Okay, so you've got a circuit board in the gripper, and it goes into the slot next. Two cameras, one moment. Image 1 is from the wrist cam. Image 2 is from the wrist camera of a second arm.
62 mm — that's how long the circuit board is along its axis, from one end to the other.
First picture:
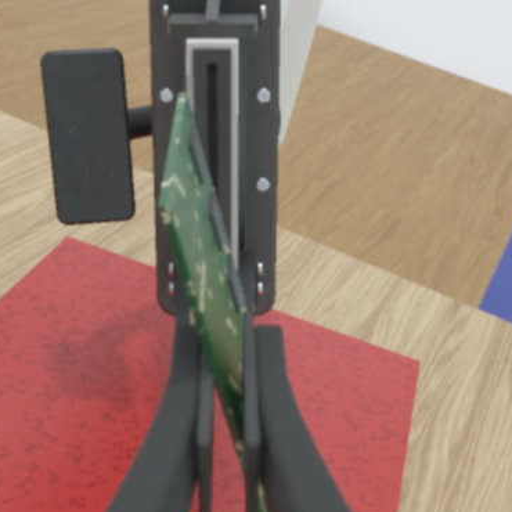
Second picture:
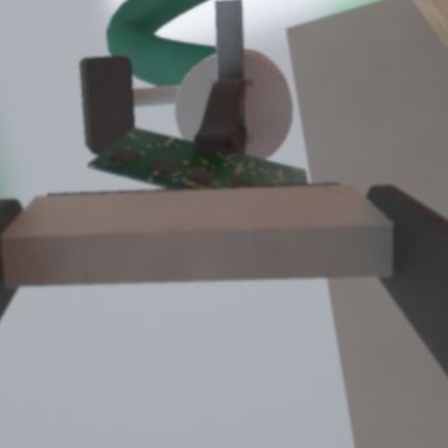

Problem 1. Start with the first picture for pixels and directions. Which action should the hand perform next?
Tilt the circuit board's back end 10° up in the image, pivoting on its leading end. Twist it 15° clockwise, as seen from its back end. Shift the circuit board 3.7 mm left and 1.8 mm up in the image. Then slide it straight in.
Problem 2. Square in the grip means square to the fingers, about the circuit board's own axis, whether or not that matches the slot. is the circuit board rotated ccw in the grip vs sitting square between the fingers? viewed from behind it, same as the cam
yes
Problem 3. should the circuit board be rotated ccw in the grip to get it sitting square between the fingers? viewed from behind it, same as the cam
no
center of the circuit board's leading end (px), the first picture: (229, 255)
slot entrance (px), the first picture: (213, 227)
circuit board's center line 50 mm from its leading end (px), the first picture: (229, 375)
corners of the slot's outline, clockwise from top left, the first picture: (207, 69), (216, 69), (218, 369), (209, 370)
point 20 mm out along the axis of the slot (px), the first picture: (212, 248)
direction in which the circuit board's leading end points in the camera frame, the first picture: [-0.01, -0.48, 0.88]
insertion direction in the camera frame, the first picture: [-0.01, -0.33, 0.94]
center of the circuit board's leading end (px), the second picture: (197, 194)
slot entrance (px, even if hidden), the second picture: (191, 202)
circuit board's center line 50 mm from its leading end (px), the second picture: (214, 156)
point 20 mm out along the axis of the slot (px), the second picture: (190, 183)
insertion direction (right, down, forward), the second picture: [-0.05, 0.15, -0.99]
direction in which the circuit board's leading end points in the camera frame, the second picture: [-0.21, 0.16, -0.96]
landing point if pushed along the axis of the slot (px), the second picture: (198, 215)
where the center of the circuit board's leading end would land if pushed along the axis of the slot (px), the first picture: (228, 235)
